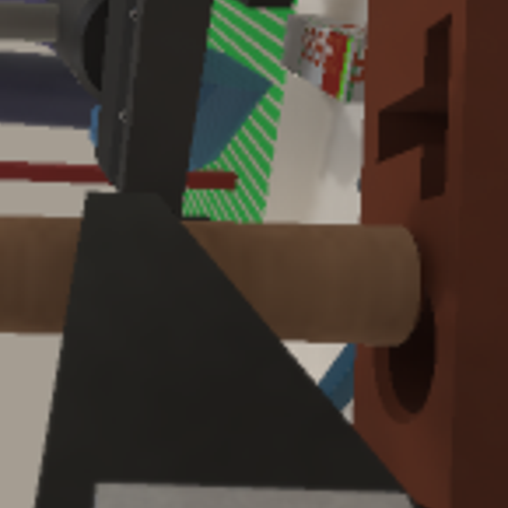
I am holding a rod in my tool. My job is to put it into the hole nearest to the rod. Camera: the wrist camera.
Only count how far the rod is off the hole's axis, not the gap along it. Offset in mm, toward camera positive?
3 mm
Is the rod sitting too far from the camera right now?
No
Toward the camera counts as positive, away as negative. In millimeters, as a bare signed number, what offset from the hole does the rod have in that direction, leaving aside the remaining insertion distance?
3
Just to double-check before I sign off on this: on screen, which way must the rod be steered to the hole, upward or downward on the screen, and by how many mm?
Downward, 11 mm
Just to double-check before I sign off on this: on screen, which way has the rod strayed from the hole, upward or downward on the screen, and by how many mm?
Upward, 11 mm
